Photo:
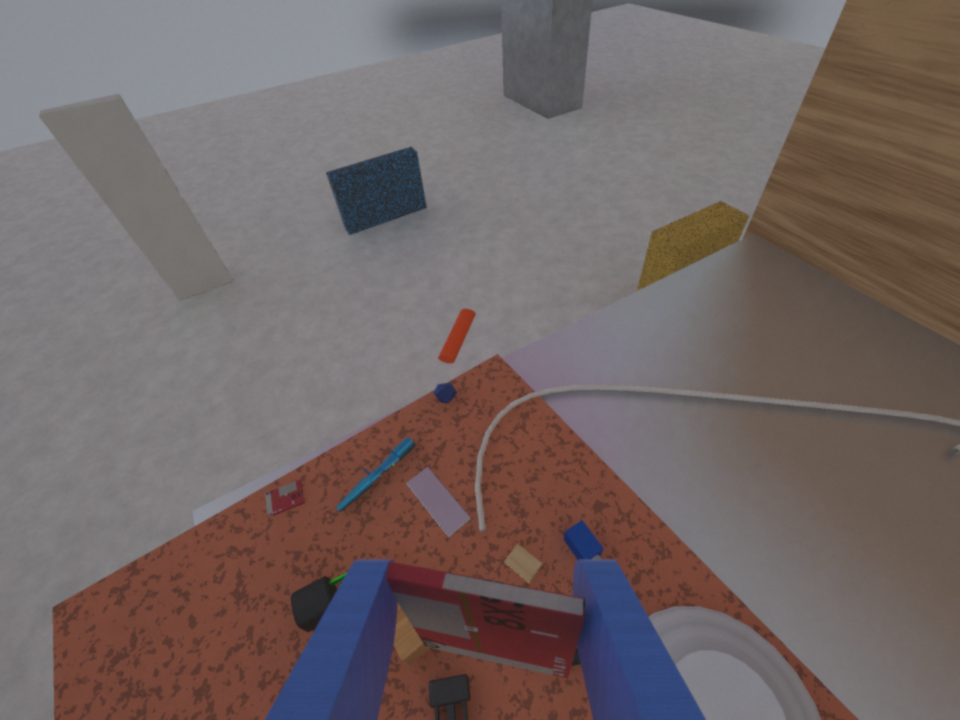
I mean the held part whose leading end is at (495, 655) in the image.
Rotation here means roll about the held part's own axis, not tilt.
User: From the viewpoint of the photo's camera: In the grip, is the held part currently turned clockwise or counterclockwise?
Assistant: clockwise
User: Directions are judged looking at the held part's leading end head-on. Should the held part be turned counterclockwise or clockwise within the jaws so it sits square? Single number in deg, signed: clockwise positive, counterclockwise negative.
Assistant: 11
